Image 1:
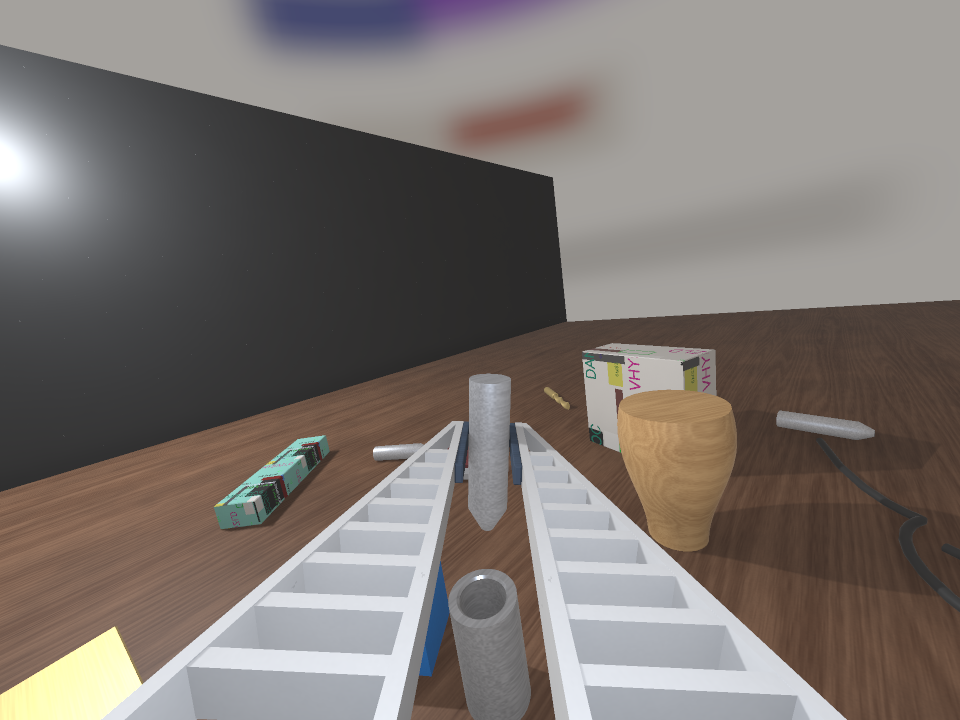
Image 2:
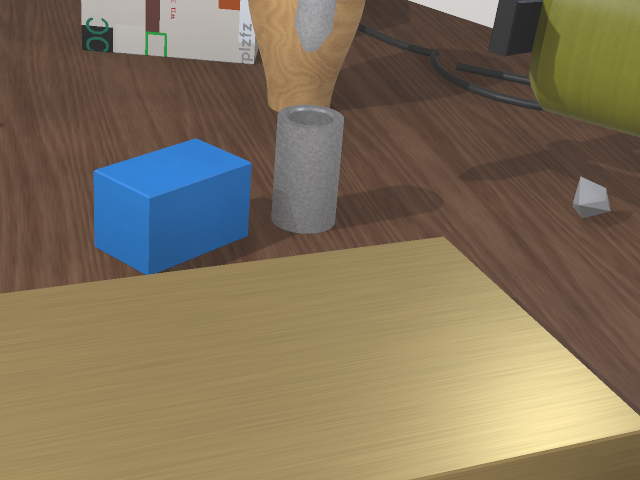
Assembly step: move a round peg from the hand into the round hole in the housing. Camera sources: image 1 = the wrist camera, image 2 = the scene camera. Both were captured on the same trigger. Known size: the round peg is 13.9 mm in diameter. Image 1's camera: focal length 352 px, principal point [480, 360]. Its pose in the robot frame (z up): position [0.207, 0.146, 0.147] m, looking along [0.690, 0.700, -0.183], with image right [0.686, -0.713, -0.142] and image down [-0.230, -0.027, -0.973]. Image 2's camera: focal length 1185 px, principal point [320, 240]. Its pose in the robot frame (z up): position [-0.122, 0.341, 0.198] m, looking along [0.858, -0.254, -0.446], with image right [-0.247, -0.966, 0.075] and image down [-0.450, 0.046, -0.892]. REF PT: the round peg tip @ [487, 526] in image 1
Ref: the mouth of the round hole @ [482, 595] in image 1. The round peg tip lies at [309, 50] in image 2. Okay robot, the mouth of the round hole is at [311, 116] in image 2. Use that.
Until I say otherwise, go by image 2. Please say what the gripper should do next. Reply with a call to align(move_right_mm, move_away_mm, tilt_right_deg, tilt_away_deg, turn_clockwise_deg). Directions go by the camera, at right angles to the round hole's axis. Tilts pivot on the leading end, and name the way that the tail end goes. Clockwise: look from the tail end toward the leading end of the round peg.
align(2.4, -7.2, -5, -7, 0)
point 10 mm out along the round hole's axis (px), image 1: [478, 571]
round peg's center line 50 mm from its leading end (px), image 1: [489, 392]
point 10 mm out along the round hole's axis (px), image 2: [312, 90]
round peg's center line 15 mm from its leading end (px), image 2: [316, 9]
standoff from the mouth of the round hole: 22.8 mm
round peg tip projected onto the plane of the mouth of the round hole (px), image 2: [305, 109]
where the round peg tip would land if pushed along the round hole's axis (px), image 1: [495, 580]
